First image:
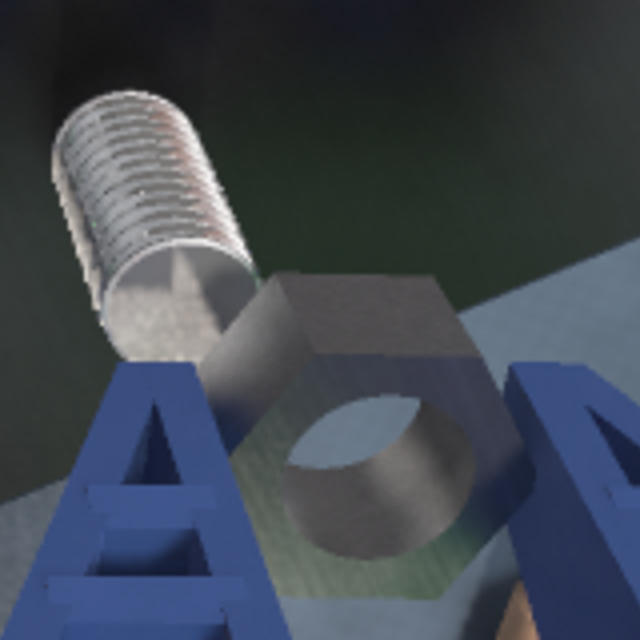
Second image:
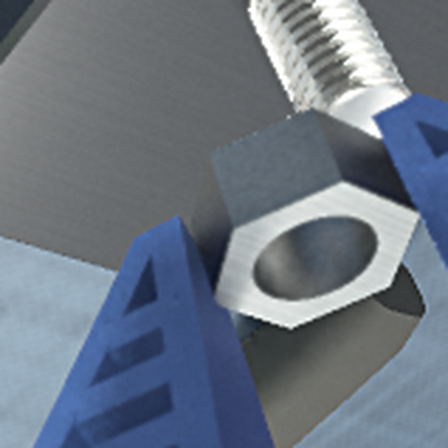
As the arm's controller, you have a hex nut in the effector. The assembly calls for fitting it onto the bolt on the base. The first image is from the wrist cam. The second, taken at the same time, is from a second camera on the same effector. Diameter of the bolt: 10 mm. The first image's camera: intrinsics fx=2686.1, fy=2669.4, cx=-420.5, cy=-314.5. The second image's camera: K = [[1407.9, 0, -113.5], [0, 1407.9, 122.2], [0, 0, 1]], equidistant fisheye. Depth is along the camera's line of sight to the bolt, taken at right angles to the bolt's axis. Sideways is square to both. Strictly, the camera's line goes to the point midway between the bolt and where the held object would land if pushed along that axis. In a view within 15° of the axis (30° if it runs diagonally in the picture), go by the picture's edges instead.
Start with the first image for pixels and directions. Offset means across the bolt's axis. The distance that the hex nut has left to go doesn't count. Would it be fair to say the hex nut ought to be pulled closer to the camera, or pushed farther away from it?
pulled
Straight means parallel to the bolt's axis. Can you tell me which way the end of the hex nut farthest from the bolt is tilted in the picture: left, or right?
Right
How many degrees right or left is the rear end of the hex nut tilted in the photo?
2° right.
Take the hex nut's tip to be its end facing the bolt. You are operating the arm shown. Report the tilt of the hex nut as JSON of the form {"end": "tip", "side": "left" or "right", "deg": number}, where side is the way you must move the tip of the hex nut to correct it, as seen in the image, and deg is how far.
{"end": "tip", "side": "right", "deg": 2}
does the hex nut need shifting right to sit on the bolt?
no
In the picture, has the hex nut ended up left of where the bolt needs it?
No
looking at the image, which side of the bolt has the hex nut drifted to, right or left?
right
